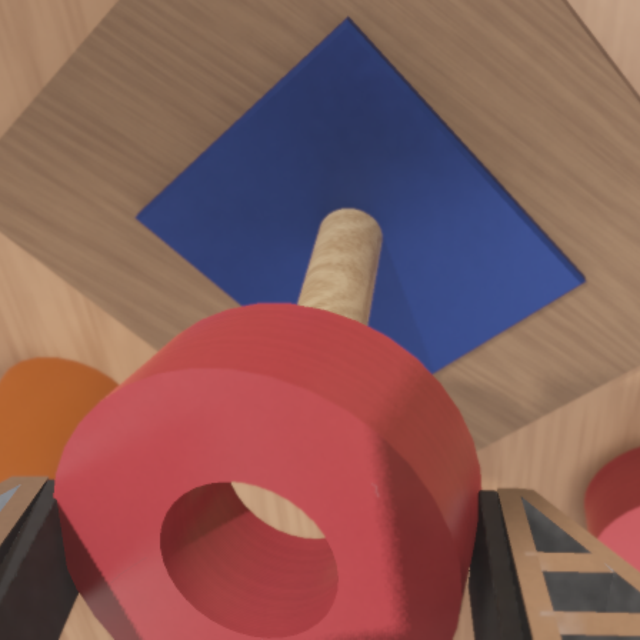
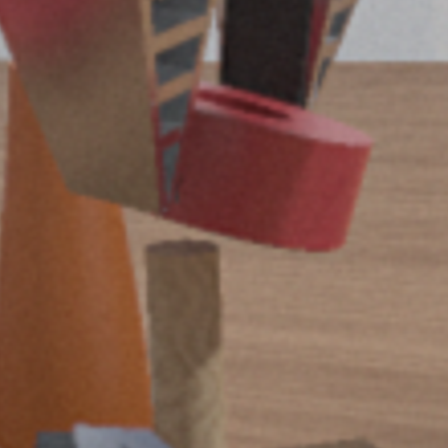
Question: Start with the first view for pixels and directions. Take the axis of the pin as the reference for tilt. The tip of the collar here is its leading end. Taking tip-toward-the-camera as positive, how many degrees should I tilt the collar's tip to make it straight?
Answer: 13.0 degrees
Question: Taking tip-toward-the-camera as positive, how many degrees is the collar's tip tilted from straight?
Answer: -13.0 degrees
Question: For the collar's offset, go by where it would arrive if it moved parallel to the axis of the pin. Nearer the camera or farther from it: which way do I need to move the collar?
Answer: Farther from it.
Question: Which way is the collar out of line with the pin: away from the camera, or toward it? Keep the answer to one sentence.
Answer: It is out of line toward the camera.
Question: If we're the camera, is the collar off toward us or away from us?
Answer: toward us
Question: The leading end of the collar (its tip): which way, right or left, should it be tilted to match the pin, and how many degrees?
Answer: Left, 11.2°
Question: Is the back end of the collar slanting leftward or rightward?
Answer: It slants leftward.
